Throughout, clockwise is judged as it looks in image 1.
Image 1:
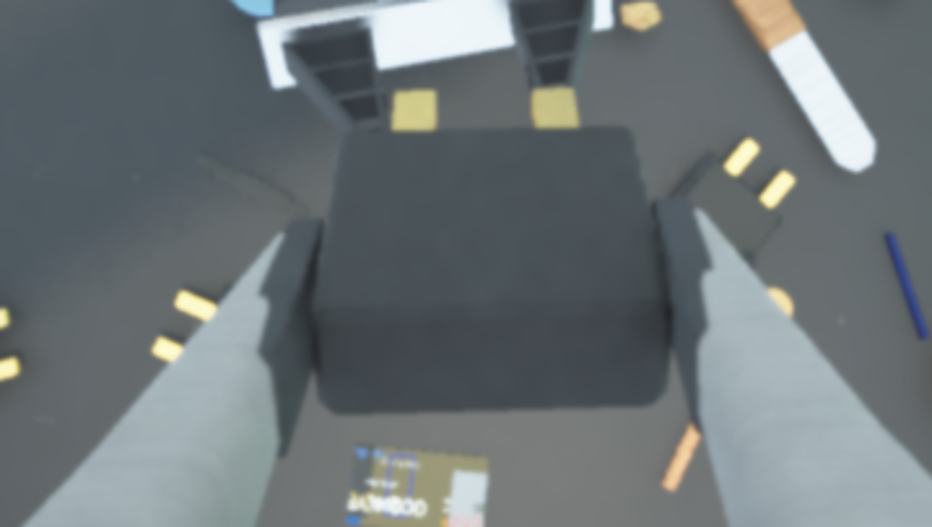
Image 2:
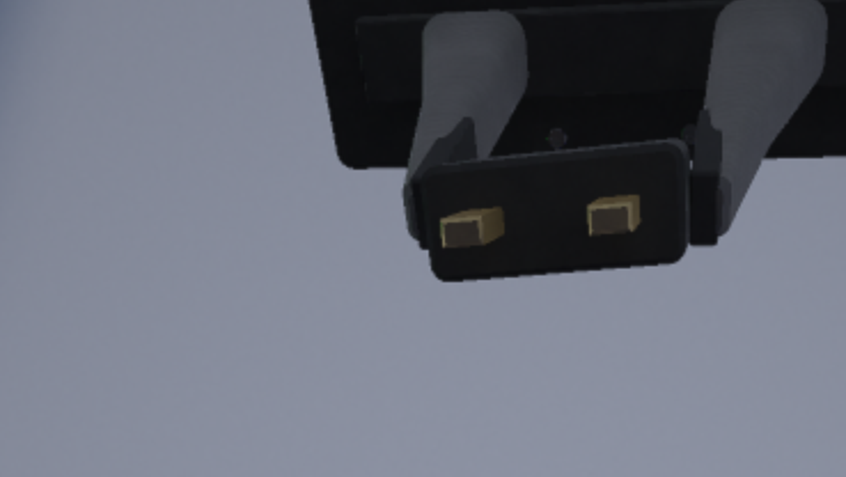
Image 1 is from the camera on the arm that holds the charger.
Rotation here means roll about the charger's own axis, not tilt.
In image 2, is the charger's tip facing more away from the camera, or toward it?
toward
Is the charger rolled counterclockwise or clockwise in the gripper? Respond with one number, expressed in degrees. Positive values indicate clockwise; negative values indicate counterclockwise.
4
